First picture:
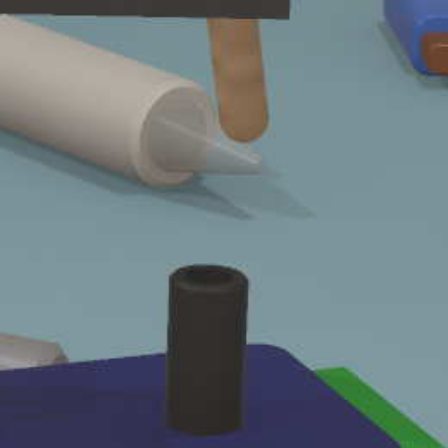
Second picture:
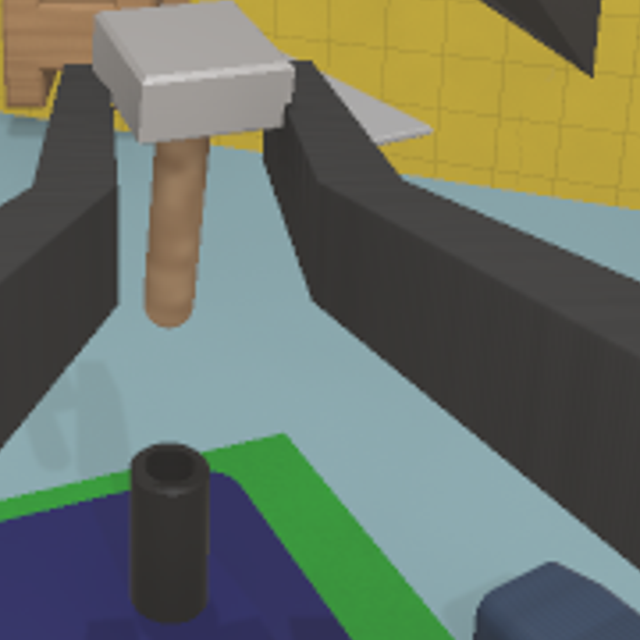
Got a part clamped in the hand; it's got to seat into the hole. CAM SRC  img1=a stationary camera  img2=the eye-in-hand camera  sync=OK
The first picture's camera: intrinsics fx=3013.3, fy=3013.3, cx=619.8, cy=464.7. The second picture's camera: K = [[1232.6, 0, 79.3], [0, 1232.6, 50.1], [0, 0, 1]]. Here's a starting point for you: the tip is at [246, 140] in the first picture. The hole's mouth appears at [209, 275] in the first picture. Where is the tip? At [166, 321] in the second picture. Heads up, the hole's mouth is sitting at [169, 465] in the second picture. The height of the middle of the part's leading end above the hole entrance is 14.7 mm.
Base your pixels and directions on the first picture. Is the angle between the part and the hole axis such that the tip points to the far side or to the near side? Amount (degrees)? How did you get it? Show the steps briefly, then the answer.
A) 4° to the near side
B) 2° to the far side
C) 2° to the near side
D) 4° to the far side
Tip at [246, 140]
10 mm back along its center line: [235, 47]
If it were straight, that would be at [250, 45]
The difference has a component of 1.7 px to the near side
At about 2.55 px/mm, that's 1.7 / 2.55 = 0.7 mm
Its upper end leans asin(0.7 / 10) = 4° that way, so its tip points to the far side
Answer: D

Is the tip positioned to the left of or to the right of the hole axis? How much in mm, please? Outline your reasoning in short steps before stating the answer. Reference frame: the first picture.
Tip at [246, 140], hole at [209, 275]
Gap along the axis ≈ 14.7 mm
Pushed straight in, it lands at [240, 276]
Its miss has a component of 31.5 px right
Scale that way ≈ 9.68 px/mm
Offset = 31.5 / 9.68 = 3.3 mm
Answer: Right, 3.3 mm

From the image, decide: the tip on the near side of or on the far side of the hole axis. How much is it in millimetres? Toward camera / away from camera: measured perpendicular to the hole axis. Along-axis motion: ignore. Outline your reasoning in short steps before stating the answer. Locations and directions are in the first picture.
The first picture: tip at [246, 140], hole at [209, 275]
The second picture: tip at [166, 321], hole at [169, 465]
Let g be the gap along the axis, d the offset away from the first picture's camera, and s the offset to the right in the first picture
s ≈ 3.3 mm
In the first picture it looks 14.0 mm out along the axis: 0.94 g + 0.33 d = 14.0
In the second picture it looks -0.4 mm across the axis (right is positive): -1.0 d + 0.01 s = -0.4
Solving: g = 14.7 mm, d = 0.4 mm
Answer: Far side, 0.4 mm

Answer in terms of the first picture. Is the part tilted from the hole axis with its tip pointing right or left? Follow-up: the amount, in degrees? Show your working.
Tip at [246, 140]
10 mm back along its center line: [235, 47]
If it were straight, that would be at [250, 45]
The difference has a component of 14.3 px left
At about 9.97 px/mm, that's 14.3 / 9.97 = 1.4 mm
Its upper end leans asin(1.4 / 10) = 8° that way, so its tip points right
Answer: Right, 8°
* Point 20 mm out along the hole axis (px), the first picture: [216, 89]
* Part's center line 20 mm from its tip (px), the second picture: [181, 152]
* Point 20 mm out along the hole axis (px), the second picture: [170, 291]
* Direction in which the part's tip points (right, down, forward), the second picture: [-0.04, 0.89, 0.46]
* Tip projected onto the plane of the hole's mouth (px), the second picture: [166, 445]
